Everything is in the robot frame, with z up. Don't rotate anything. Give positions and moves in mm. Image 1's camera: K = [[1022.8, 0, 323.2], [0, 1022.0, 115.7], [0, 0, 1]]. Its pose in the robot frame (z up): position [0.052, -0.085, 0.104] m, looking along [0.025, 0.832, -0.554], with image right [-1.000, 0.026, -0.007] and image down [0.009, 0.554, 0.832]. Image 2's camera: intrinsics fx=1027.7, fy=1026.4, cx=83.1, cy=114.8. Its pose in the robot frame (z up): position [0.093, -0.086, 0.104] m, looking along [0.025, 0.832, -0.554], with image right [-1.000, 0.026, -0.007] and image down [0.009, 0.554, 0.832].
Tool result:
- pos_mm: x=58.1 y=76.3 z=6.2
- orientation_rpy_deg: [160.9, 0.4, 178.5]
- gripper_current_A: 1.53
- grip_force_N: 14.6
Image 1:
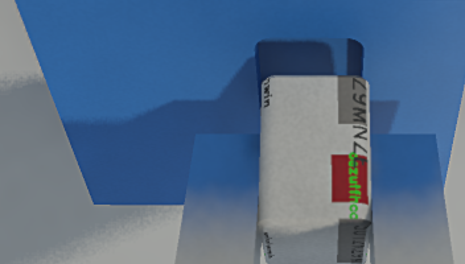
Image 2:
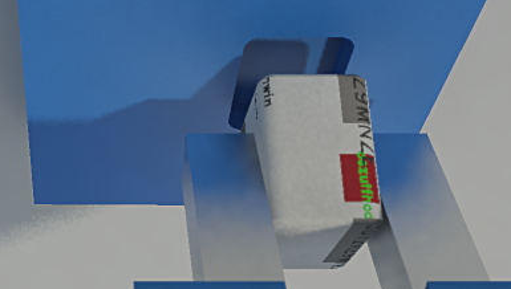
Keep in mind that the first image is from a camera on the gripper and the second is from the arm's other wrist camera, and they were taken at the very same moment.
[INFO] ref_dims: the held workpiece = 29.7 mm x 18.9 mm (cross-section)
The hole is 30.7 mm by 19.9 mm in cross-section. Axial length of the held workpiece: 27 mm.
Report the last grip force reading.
14.6 N
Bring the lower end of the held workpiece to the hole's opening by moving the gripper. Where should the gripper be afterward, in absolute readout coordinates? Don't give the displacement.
x=59.3 y=77.4 z=0.8
